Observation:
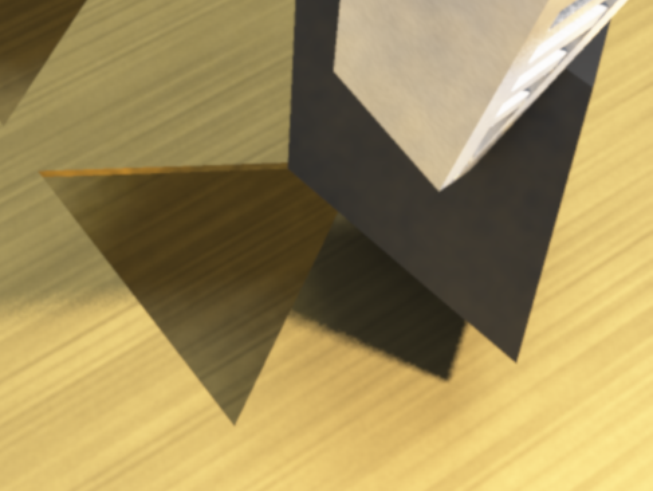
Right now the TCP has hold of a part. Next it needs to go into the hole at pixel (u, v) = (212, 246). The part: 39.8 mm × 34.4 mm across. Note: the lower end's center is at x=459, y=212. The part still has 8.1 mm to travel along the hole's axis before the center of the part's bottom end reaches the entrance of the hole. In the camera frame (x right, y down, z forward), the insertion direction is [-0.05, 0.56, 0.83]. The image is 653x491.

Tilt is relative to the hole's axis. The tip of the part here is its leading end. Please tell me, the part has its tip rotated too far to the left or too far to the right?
Too far to the right.
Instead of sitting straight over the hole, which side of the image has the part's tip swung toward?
Right
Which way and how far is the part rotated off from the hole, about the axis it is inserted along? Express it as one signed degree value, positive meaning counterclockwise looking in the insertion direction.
+5°
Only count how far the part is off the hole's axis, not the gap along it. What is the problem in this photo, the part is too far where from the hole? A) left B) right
B
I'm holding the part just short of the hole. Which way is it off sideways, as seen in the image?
Right.
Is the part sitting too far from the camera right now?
Yes
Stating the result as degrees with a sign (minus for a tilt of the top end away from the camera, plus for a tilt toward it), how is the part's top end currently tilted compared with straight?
-2°
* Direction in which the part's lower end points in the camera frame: [0.06, 0.61, 0.79]
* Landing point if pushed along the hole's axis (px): x=445, y=245
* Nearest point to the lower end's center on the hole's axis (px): x=218, y=213
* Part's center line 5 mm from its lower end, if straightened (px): x=468, y=190
